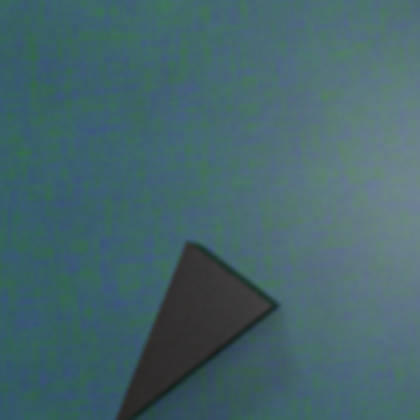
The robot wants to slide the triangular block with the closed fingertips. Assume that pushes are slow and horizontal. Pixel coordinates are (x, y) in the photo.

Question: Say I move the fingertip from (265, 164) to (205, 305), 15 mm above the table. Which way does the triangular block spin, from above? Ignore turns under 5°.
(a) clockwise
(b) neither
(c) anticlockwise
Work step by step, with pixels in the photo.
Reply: In the photo, it goes mostly down.
The center of mass is at (197, 324).
The push's line passes through the center of mass.
Pushing down, through the center of mass, slides it with almost no turn.
Answer: b
